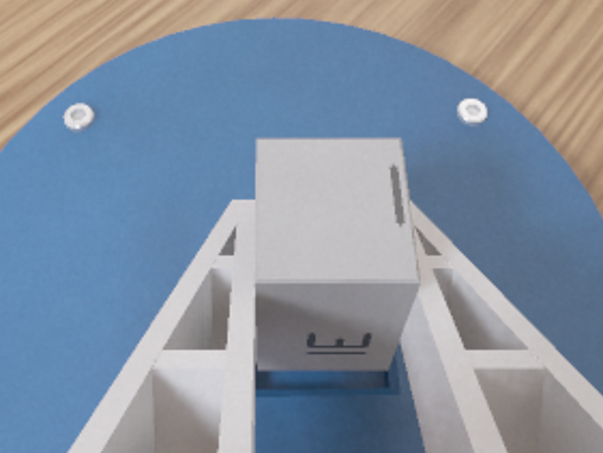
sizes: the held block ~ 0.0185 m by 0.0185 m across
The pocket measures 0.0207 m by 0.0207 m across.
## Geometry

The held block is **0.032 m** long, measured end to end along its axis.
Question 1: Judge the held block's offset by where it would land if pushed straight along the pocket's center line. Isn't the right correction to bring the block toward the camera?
No

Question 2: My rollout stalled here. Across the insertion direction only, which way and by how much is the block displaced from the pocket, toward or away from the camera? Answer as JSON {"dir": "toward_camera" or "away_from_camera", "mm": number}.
{"dir": "toward_camera", "mm": 1}

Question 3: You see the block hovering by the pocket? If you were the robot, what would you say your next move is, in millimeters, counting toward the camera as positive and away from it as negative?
-1 mm
